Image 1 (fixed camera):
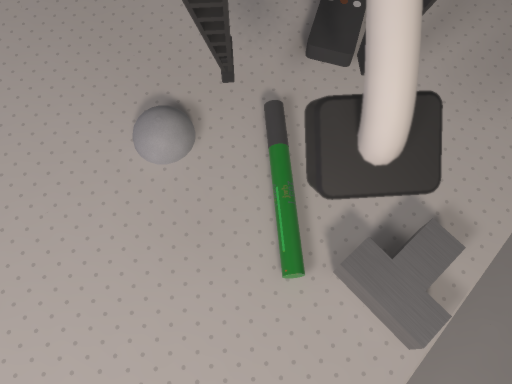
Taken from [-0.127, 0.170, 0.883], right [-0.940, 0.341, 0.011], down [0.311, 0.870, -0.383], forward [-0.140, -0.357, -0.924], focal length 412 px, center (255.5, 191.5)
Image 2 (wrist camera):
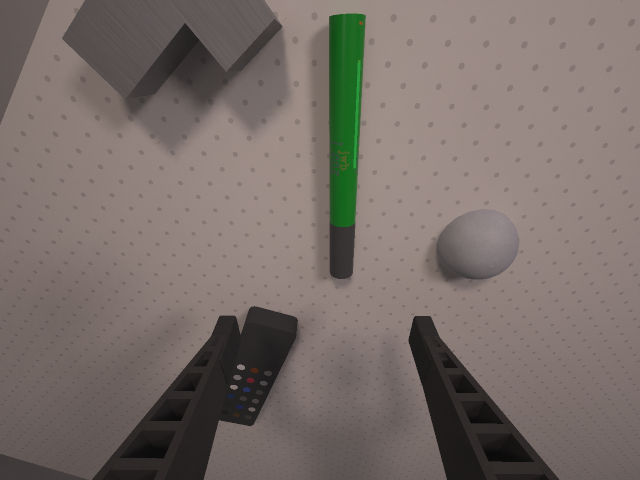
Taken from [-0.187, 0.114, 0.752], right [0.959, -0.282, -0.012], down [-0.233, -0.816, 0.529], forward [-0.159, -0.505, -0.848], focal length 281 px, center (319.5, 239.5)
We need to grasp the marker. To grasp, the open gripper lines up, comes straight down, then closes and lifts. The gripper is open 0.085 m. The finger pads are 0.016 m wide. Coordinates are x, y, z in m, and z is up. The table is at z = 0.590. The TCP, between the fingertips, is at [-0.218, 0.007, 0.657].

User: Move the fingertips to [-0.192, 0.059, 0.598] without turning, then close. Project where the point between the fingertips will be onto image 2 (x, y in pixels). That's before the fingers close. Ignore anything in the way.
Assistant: [342, 176]

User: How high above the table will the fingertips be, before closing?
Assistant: 0.008 m

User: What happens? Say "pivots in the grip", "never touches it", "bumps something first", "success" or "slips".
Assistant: success
